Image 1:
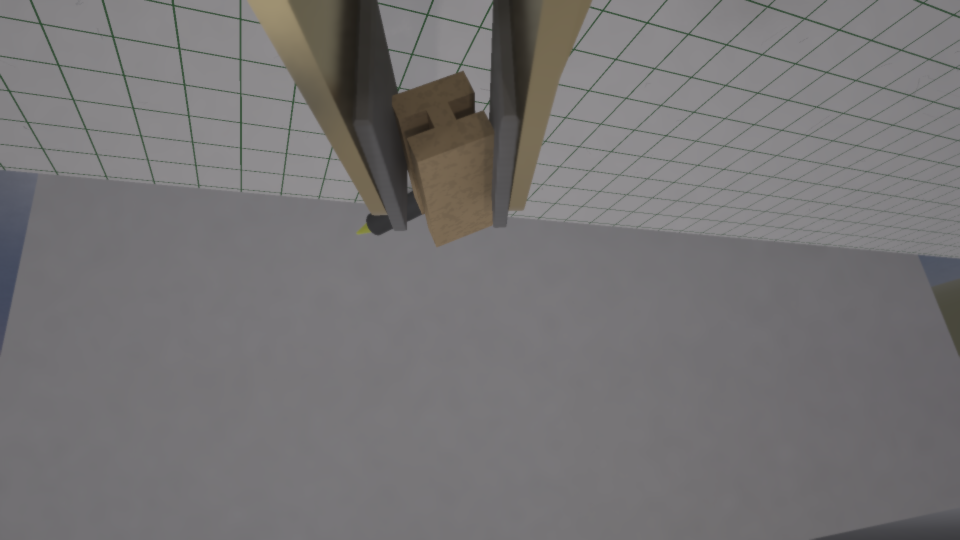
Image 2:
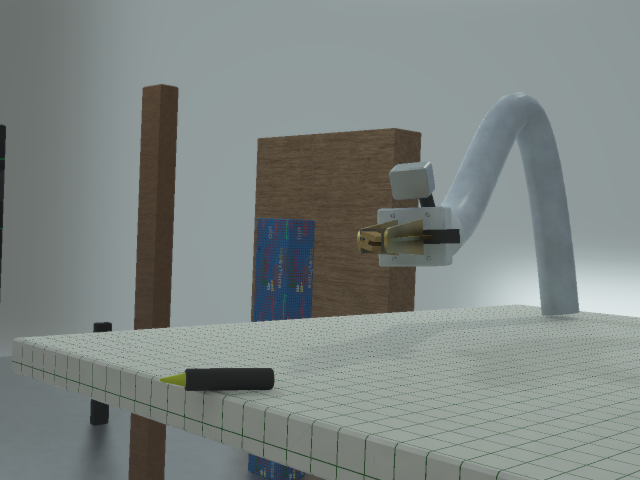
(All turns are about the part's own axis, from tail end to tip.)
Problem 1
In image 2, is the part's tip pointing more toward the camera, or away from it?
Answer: Toward
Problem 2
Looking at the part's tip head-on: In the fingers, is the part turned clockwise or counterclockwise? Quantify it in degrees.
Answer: Clockwise, 21 degrees
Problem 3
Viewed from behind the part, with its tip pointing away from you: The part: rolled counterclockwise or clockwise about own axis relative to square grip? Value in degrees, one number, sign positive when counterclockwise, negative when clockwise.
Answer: 21
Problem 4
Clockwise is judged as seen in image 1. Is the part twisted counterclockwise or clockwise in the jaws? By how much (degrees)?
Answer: Counterclockwise, 21 degrees
